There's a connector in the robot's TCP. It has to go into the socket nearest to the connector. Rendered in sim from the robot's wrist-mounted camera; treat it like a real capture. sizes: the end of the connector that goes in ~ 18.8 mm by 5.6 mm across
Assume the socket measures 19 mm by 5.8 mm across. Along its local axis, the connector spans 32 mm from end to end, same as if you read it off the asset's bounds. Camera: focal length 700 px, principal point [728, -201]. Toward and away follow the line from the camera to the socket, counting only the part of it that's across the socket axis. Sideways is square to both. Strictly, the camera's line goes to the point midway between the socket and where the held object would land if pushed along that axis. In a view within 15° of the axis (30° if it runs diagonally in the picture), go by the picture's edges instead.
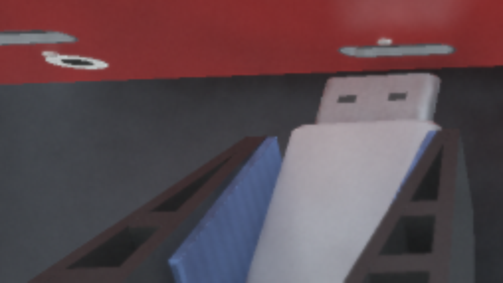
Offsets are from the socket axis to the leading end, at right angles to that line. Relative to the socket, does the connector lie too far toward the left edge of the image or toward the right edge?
It lies too far toward the left edge.
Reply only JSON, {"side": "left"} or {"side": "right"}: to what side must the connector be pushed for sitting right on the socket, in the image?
{"side": "right"}
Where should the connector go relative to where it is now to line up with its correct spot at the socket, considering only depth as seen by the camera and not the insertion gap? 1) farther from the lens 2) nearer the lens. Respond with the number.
2
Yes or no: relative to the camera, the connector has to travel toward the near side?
Yes
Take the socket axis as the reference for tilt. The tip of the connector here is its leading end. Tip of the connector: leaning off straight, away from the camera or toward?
Away
